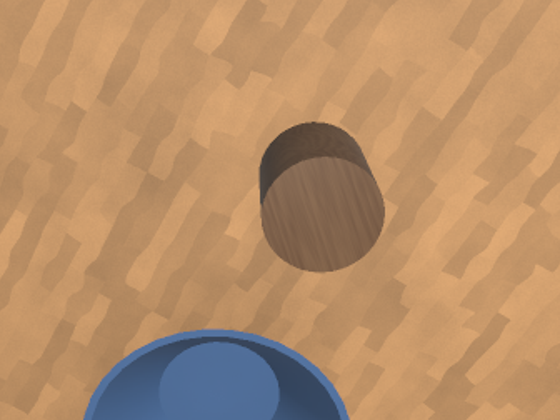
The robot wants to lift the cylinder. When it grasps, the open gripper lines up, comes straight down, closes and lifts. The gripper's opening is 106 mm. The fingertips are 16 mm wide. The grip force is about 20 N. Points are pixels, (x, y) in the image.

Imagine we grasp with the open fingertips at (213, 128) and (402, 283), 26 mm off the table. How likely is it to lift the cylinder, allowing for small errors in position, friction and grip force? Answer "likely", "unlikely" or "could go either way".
likely
